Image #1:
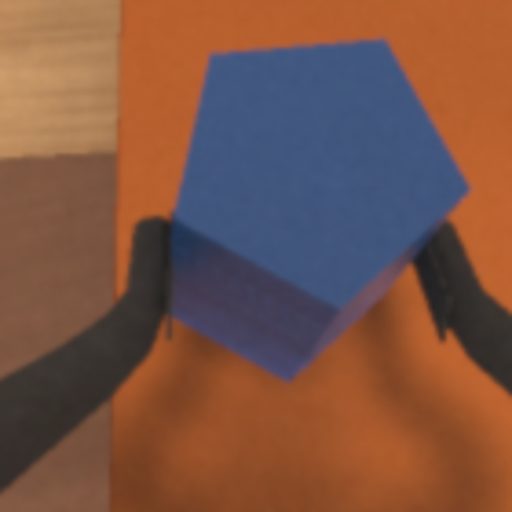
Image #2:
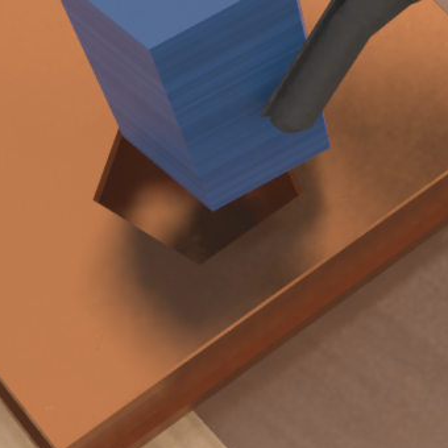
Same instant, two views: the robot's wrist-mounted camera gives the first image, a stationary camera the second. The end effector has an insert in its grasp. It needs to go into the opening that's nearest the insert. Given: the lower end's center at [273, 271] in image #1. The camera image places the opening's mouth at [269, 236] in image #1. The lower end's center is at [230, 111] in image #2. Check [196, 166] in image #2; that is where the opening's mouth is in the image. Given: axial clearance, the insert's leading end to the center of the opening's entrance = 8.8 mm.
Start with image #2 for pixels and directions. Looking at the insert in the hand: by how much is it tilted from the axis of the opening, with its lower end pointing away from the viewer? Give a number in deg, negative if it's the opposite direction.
0.0

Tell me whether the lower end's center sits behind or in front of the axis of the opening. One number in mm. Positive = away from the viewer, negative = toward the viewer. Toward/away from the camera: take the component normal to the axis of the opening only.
4.7

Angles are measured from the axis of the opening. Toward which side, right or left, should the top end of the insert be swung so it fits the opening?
right

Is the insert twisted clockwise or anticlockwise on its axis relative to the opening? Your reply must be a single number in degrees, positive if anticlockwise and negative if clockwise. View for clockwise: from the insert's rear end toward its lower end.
-11.2
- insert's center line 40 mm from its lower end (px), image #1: [308, 177]
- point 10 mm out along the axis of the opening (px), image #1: [270, 224]
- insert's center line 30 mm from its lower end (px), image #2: [194, 3]
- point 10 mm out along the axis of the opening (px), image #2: [195, 134]
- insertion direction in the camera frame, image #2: [0.02, 0.36, 0.93]
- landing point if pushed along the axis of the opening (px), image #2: [231, 139]
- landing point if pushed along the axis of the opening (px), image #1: [272, 279]

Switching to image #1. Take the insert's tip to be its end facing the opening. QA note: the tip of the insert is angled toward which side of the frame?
Left

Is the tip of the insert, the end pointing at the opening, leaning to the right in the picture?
No

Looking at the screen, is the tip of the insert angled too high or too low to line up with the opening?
Too low
